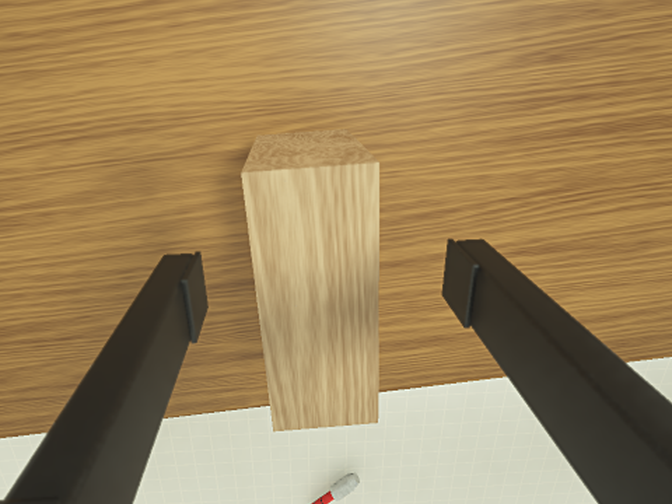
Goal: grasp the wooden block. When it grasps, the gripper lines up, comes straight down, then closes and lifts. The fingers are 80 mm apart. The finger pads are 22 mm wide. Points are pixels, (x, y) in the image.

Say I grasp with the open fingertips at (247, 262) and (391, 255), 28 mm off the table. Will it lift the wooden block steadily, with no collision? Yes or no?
Yes
